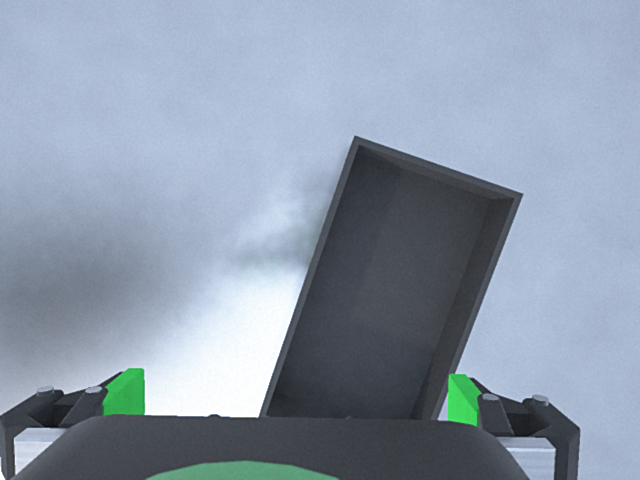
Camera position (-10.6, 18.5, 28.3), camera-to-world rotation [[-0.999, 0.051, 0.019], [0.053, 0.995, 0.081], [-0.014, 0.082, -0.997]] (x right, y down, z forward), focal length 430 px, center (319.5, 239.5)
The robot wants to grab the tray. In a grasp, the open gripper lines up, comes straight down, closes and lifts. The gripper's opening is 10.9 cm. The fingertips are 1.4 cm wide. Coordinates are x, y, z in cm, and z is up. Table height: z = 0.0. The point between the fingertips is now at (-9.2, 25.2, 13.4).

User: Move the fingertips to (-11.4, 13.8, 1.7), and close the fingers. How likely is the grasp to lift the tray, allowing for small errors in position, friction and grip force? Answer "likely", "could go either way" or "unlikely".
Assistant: unlikely

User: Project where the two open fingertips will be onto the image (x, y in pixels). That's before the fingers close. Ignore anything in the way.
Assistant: (245, 125) and (424, 127)
